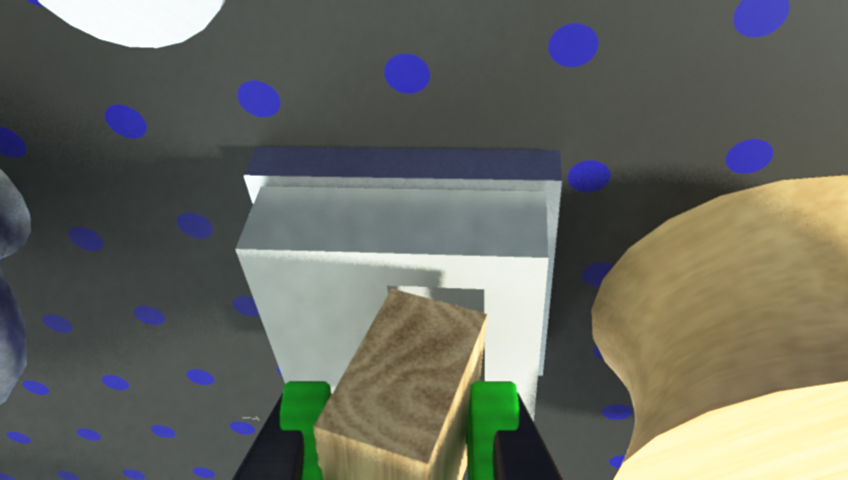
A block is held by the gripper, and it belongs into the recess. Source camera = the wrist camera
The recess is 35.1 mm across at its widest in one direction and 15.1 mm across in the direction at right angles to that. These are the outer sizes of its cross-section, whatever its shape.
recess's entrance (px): (440, 354)
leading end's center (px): (435, 376)
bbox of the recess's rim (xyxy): [386, 285, 485, 410]
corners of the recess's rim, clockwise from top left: (386, 285), (484, 289), (485, 410), (405, 406)
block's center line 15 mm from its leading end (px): (401, 454)
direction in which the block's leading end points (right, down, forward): [0.33, -0.60, 0.72]
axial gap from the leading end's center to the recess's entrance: 7.7 mm
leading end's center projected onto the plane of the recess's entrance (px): (439, 337)
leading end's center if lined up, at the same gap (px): (436, 392)

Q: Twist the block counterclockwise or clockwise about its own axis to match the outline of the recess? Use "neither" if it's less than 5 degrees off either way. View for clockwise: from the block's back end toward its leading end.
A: neither

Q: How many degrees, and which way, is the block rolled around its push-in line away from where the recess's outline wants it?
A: 4° clockwise.

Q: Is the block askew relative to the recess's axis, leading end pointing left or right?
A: right

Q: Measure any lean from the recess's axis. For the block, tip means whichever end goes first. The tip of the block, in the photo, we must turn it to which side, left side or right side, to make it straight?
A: left

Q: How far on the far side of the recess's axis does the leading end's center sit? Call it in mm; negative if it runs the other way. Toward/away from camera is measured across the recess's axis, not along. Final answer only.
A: -4.7

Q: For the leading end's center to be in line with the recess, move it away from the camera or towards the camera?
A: away

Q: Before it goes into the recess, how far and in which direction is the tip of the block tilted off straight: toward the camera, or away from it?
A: 5° away from the camera

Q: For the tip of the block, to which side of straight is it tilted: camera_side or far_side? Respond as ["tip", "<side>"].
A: ["tip", "far_side"]

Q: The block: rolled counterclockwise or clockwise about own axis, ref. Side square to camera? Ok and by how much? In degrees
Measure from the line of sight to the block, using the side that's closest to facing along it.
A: counterclockwise, 13 degrees
